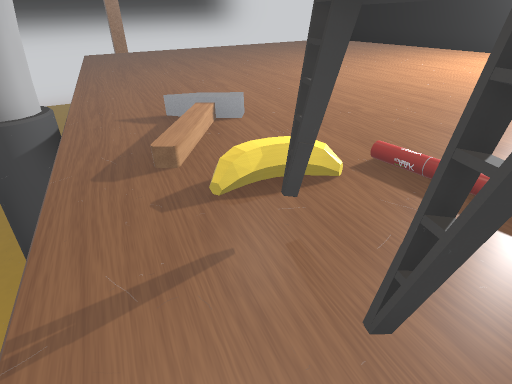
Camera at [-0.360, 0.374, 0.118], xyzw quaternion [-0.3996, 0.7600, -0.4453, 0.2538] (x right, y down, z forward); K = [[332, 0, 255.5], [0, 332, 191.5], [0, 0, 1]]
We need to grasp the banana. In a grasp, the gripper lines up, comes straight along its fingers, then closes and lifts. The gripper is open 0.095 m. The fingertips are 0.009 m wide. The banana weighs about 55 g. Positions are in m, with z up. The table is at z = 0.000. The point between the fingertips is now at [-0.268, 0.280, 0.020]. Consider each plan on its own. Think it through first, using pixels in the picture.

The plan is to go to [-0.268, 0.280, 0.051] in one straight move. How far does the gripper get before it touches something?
Path of the gripper's tip: [321, 243] to [325, 186]
Height above the table: 0.020 m to 0.051 m
Nothing is in the way.
Answer: All the way

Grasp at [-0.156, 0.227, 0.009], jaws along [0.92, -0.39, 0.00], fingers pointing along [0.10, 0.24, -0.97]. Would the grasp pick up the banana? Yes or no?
Open fingertips: [260, 144] and [287, 190]
Their height above the table: 0.009 m
Way in: clear.
The fingers overlap it by 0.022 m from their tips.
Width at the pads: 0.032 m
Once gripped, the pads press on it about 5° from head-on.
Weight: about 55 g
Center of mass: [274, 160]
The pads can hold that.
Answer: Yes

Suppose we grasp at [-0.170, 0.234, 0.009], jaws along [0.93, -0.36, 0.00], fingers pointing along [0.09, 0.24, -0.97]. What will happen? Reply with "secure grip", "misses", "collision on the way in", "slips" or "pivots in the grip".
Open fingertips: [261, 150] and [294, 200]
Their height above the table: 0.009 m
Way in: clear.
The fingers overlap it by 0.022 m from their tips.
Width at the pads: 0.033 m
Once gripped, the pads press on it about 5° from head-on.
Weight: about 55 g
Center of mass: [274, 160]
The pads can hold that.
Answer: secure grip

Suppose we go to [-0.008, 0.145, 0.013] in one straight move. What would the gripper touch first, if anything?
Path of the gripper's tip: [321, 243] to [256, 106]
Height above the table: 0.020 m to 0.013 m
After 0.057 m, a finger hits the banana at [279, 159].
Answer: The banana

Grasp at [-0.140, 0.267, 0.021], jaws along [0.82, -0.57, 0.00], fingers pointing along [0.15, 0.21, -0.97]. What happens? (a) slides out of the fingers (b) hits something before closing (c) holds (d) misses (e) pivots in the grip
Open fingertips: [209, 182] and [225, 134]
Their height above the table: 0.021 m
Way in: clear.
The fingers overlap it by 0.003 m from their tips.
They meet a corner or a slope.
That's too steep for friction to hold.
Answer: a

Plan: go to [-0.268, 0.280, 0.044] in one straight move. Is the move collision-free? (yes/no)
Path of the gripper's tip: [321, 243] to [324, 200]
Height above the table: 0.020 m to 0.044 m
Nothing is in the way.
Answer: yes

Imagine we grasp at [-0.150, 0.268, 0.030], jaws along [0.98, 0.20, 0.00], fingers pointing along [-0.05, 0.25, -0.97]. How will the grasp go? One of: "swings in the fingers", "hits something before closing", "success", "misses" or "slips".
Open fingertips: [186, 134] and [269, 165]
Their height above the table: 0.030 m
Way in: clear.
Between the pads: nothing. They close 0.005 m short of it.
Answer: misses

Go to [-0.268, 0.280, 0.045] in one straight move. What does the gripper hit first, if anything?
Path of the gripper's tip: [321, 243] to [324, 197]
Height above the table: 0.020 m to 0.045 m
Nothing is in the way.
Answer: Nothing
